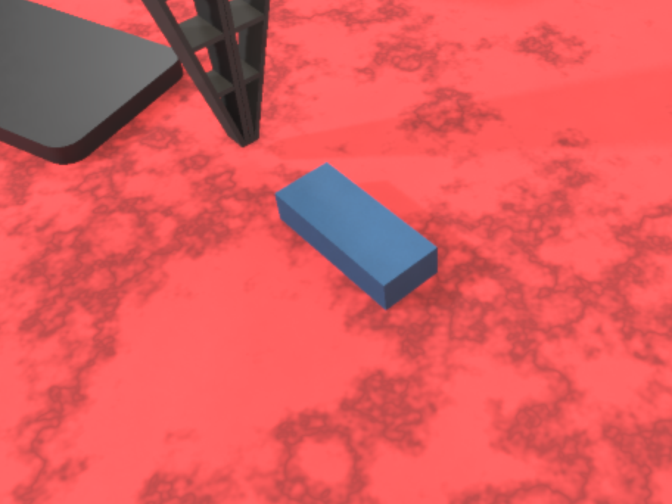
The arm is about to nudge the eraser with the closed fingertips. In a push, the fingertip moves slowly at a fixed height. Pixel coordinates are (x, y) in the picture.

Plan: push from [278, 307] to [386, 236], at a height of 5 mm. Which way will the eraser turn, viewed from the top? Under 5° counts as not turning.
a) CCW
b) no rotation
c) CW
a
